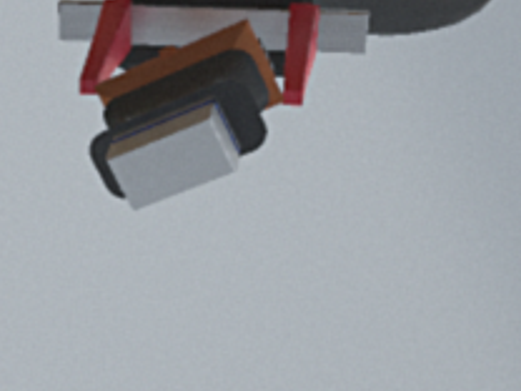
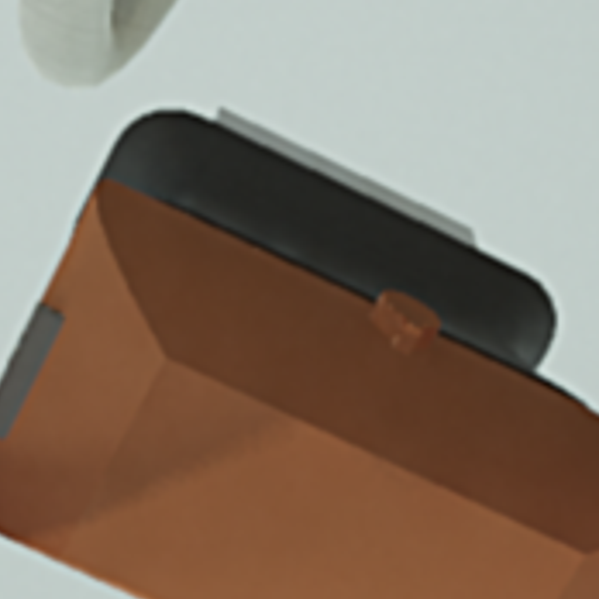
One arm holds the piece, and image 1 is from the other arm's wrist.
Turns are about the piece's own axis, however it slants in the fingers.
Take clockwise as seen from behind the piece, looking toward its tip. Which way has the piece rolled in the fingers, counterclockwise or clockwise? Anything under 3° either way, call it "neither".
Clockwise
